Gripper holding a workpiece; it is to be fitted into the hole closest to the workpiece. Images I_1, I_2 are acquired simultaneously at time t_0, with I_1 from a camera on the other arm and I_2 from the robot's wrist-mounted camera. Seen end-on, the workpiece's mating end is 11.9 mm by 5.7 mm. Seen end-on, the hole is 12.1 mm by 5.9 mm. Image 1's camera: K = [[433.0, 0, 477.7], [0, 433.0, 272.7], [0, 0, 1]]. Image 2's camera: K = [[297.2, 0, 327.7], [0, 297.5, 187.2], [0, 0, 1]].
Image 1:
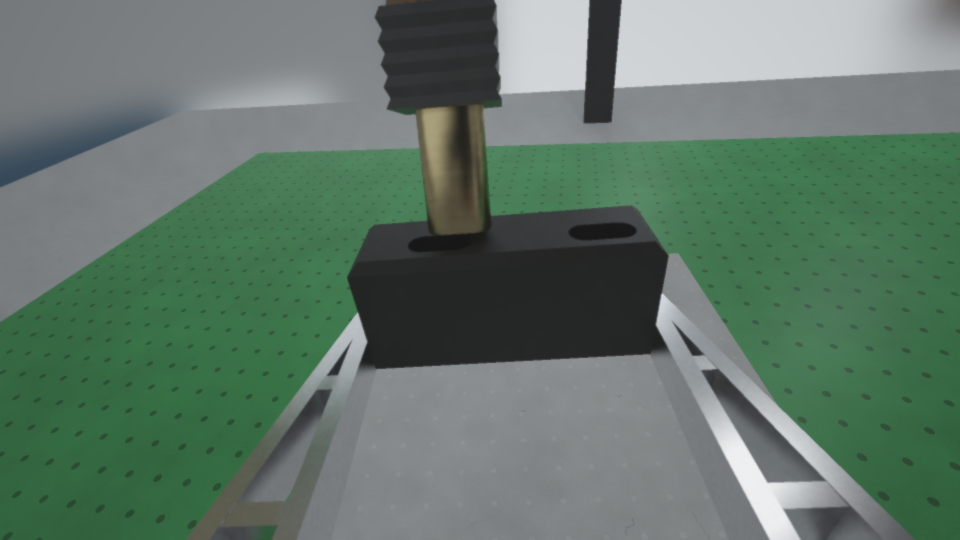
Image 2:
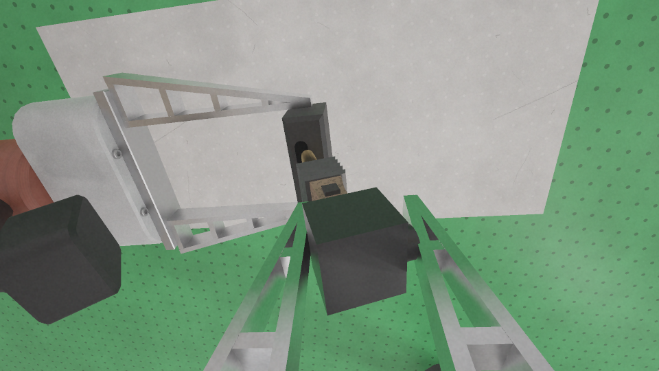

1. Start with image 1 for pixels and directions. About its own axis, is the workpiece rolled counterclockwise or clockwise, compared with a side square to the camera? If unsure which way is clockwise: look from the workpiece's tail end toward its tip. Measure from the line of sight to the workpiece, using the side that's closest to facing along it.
clockwise
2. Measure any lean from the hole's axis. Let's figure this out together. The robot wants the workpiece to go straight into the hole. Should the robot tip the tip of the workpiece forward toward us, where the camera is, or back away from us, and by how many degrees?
Back away from us, 17 degrees.
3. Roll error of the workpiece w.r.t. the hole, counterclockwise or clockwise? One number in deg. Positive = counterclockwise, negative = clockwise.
-1
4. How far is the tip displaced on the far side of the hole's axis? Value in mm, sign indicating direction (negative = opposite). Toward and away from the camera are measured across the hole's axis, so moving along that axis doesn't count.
+1.8
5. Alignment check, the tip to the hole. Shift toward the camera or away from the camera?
toward
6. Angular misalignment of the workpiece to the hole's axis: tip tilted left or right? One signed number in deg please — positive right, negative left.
-3
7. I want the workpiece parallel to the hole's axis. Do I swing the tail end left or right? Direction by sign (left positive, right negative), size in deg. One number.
+3
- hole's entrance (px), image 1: (440, 242)
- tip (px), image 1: (460, 230)
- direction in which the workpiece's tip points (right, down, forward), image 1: [0.08, 0.96, 0.29]
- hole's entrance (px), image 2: (302, 153)
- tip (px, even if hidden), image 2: (308, 161)
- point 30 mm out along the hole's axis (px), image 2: (291, 184)
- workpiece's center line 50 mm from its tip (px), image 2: (338, 220)
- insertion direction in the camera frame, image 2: [0.05, -0.47, 0.88]
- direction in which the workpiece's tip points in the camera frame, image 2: [-0.25, -0.43, 0.87]
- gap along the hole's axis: 1.0 mm
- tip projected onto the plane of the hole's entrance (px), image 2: (308, 161)
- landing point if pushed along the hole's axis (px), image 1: (460, 235)
